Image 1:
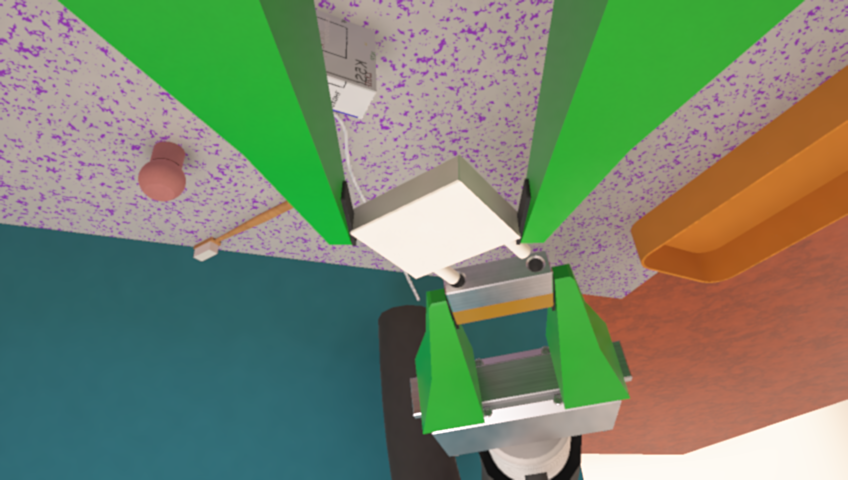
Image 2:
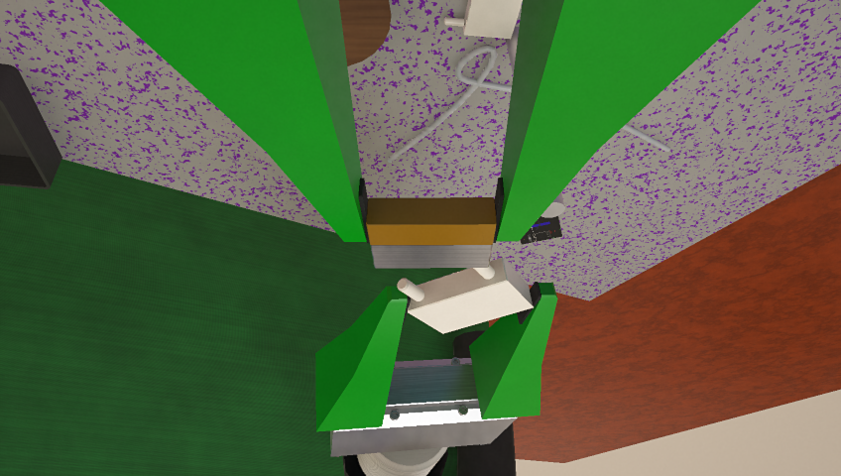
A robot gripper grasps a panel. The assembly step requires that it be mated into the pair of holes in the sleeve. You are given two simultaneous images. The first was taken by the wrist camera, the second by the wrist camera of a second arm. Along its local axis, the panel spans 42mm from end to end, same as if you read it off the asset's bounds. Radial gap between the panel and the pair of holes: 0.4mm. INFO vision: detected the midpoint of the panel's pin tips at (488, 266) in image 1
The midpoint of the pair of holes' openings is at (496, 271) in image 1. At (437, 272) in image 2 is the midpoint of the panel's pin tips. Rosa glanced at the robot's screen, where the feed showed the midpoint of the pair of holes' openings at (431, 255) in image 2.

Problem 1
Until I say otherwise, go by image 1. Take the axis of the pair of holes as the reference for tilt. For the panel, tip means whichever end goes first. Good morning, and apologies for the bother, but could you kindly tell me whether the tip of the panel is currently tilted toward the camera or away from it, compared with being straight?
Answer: Toward
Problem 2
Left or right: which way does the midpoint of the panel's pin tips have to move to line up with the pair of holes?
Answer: Right
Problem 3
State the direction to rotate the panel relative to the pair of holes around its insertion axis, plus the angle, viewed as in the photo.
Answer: counterclockwise, 7°
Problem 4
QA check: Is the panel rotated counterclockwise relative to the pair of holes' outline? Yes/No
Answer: No
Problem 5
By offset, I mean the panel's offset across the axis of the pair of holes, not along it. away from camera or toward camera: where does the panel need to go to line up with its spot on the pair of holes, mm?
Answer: away from camera, 2 mm
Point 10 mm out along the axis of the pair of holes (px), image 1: (493, 256)
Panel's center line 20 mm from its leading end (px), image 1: (451, 235)
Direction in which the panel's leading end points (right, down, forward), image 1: [0.61, 0.47, 0.64]
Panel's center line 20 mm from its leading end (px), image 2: (462, 291)
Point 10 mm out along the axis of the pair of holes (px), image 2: (431, 271)
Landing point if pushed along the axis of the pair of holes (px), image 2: (437, 260)
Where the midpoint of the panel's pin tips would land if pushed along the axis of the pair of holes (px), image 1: (491, 277)
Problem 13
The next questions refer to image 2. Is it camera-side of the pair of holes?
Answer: Yes.
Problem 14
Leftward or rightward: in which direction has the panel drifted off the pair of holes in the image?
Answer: Rightward
